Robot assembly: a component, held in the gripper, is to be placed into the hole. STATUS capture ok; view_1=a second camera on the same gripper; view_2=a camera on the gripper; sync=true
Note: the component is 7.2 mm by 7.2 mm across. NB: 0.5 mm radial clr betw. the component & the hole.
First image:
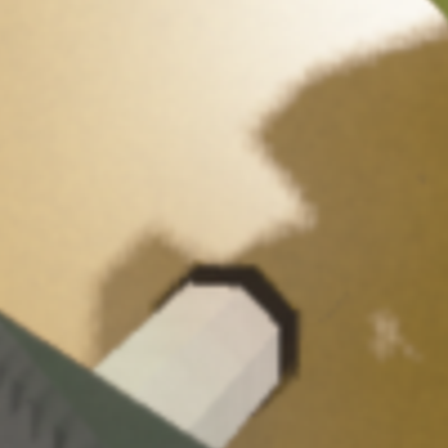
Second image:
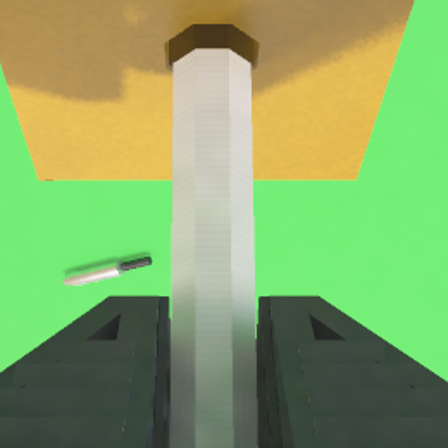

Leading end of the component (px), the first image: (216, 348)
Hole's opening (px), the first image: (223, 339)
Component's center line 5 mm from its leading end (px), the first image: (190, 375)
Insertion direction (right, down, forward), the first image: [0.38, -0.39, 0.84]
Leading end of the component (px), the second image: (211, 69)
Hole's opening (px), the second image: (211, 55)
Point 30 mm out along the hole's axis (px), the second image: (213, 354)
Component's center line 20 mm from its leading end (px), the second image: (212, 264)
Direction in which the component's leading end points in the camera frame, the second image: [0.00, -0.96, 0.28]
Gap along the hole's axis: 1.6 mm
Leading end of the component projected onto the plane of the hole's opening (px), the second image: (211, 55)
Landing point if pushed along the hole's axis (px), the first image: (224, 340)
